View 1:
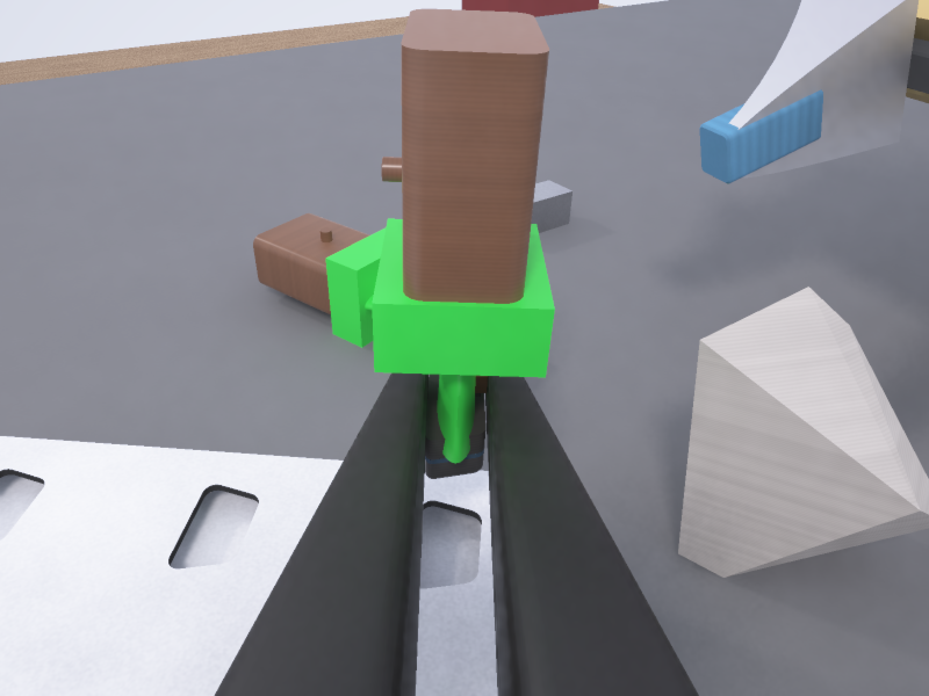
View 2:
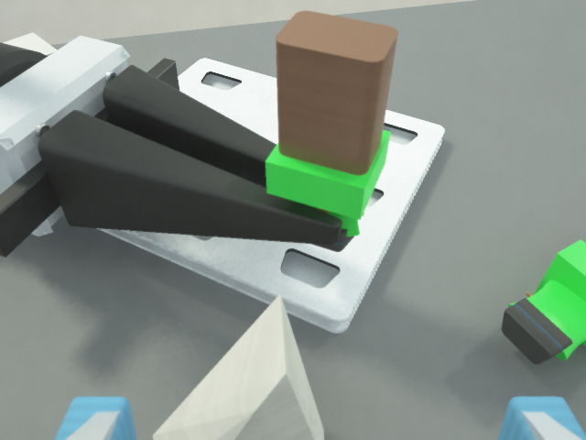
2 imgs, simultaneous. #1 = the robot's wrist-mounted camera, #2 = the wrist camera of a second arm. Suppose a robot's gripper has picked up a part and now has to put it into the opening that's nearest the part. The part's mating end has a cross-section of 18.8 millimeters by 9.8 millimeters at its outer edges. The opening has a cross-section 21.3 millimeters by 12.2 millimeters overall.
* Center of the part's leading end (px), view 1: (454, 443)
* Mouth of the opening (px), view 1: (447, 543)
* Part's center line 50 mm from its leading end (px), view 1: (466, 174)
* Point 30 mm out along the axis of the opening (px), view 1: (449, 421)
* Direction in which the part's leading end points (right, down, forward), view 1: [-0.04, 0.82, 0.57]
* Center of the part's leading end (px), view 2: (324, 236)
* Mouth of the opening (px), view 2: (307, 268)
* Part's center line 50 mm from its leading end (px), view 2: (332, 105)
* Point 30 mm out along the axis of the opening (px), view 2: (310, 208)
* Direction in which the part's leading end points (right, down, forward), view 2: [0.00, 0.68, 0.73]
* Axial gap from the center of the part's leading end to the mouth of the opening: 20.3 mm
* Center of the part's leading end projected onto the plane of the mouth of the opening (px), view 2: (320, 275)
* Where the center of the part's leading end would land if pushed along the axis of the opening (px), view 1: (452, 522)

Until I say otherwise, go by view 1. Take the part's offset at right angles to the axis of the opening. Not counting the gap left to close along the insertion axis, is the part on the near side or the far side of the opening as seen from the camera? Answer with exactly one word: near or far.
far

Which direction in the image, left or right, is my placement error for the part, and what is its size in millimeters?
Right, 0.9 mm

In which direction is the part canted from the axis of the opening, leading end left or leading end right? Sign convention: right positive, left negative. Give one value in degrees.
-1

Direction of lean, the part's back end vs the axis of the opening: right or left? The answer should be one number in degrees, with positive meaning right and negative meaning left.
1

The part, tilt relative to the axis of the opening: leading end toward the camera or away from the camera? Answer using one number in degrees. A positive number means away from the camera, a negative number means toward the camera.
0

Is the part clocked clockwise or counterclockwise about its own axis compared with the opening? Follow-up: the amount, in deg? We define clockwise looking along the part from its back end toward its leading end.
Counterclockwise, 5 degrees

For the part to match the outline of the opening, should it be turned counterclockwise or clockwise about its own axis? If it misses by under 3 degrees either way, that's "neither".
Clockwise

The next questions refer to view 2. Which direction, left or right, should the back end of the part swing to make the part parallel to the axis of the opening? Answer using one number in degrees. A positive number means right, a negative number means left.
1

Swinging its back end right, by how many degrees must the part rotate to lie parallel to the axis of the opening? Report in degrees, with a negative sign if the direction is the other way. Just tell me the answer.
1
